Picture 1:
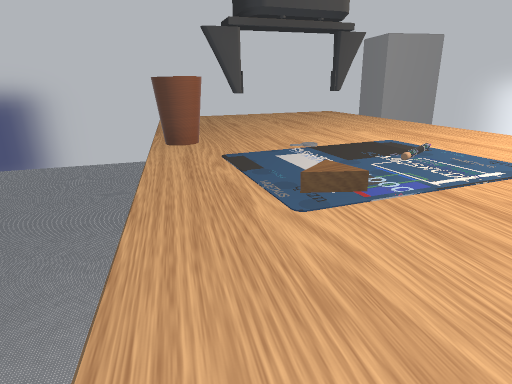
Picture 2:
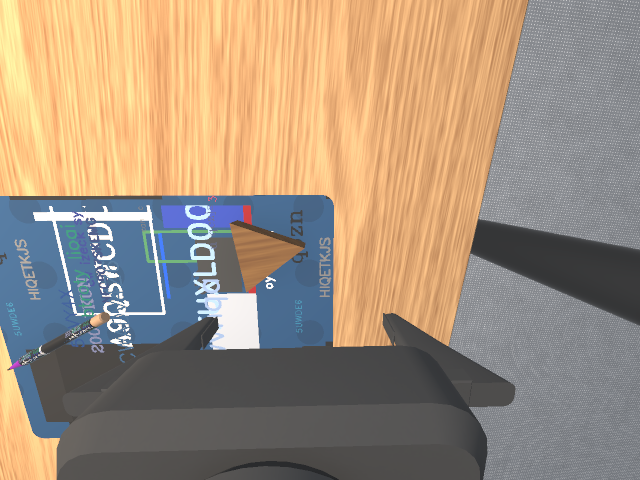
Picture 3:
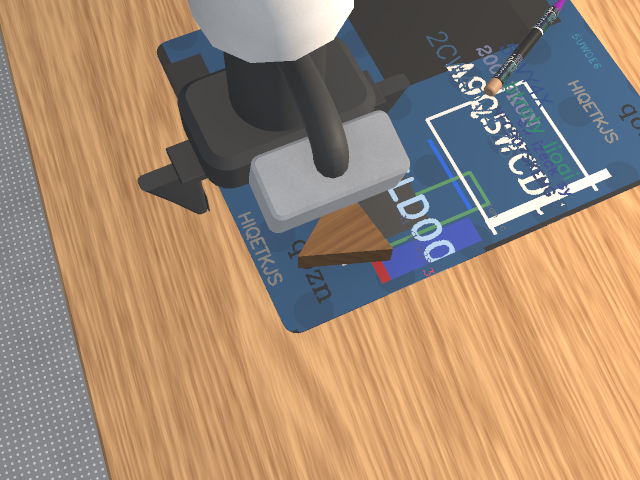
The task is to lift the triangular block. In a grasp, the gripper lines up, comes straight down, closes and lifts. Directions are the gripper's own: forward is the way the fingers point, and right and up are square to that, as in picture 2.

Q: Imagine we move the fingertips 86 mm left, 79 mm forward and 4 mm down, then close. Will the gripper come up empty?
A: Yes
